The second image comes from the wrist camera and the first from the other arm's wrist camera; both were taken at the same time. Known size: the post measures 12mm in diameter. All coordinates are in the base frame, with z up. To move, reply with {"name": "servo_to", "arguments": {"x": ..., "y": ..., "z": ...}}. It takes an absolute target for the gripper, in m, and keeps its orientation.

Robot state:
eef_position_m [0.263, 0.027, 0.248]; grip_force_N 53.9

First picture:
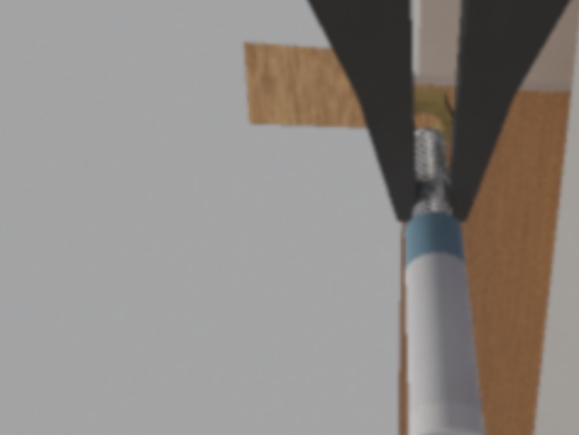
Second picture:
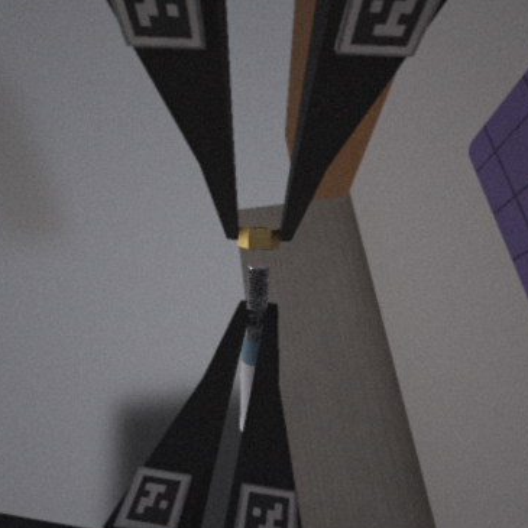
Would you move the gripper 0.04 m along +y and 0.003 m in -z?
{"name": "servo_to", "arguments": {"x": 0.263, "y": 0.067, "z": 0.245}}
